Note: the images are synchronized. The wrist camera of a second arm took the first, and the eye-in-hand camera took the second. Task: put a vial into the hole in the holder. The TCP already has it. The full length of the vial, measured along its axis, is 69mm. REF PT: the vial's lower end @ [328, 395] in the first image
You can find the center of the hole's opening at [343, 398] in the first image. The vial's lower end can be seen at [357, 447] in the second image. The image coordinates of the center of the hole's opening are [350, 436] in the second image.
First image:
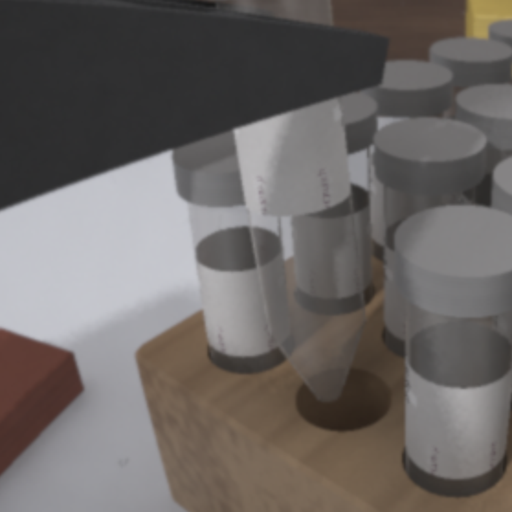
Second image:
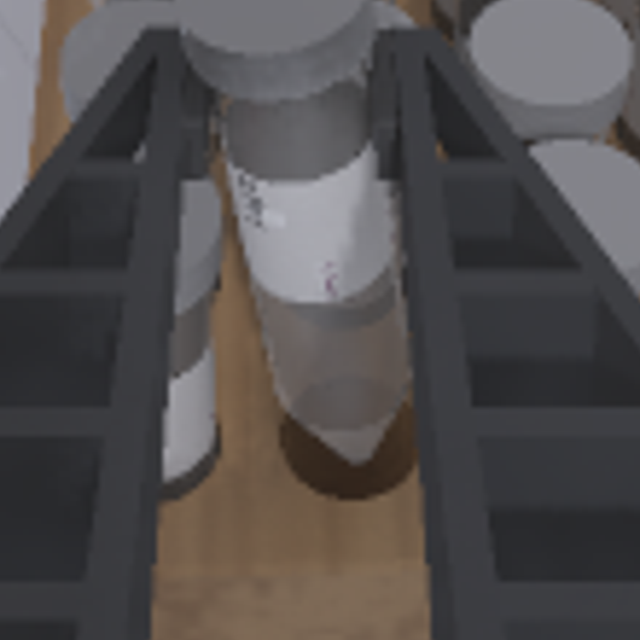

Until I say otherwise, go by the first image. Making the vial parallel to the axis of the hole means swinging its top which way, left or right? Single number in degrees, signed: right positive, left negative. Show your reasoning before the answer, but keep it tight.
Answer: Lower end at [328, 395]
50 mm back along its center line: [283, 85]
If it were straight, that would be at [310, 95]
The difference has a component of 27.9 px left
At about 7.62 px/mm, that's 27.9 / 7.62 = 3.7 mm
Its top leans asin(3.7 / 50) = 4° that way, so its lower end points right
So: 4

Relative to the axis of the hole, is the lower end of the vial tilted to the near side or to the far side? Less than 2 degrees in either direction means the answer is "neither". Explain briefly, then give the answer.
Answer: Lower end at [328, 395]
50 mm back along its center line: [283, 85]
If it were straight, that would be at [310, 95]
The difference has a component of 13.8 px to the far side
At about 2.54 px/mm, that's 13.8 / 2.54 = 5.4 mm
Its top leans asin(5.4 / 50) = 6° that way, so its lower end points to the near side
So: near side

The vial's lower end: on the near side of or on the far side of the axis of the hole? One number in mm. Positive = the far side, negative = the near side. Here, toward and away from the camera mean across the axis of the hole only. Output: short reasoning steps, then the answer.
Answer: The first image: lower end at [328, 395], hole at [343, 398]
The second image: lower end at [357, 447], hole at [350, 436]
Let g be the gap along the axis, d the offset away from the first image's camera, and s the offset to the right in the first image
s ≈ -2.4 mm
In the first image it looks 0.6 mm out along the axis: 0.75 g + 0.66 d + 0.01 s = 0.6
In the second image it looks 0.8 mm across the axis (right is positive): -0.76 d + 0.66 s = 0.8
Solving: g = 3.6 mm, d = -3.1 mm
So: -3.1
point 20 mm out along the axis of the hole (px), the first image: [337, 298]
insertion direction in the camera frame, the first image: [-0.02, 0.85, 0.53]
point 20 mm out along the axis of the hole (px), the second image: [353, 325]
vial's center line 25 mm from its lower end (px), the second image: [330, 301]
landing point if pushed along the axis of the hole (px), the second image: [356, 466]
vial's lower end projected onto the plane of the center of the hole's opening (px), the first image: [330, 411]

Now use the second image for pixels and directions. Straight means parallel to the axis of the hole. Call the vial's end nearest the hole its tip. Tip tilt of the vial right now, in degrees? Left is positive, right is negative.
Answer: -7°

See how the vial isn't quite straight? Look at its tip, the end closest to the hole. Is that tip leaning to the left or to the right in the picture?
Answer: Right

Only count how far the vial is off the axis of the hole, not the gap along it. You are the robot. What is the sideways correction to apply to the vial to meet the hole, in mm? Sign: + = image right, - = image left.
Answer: -0.8 mm
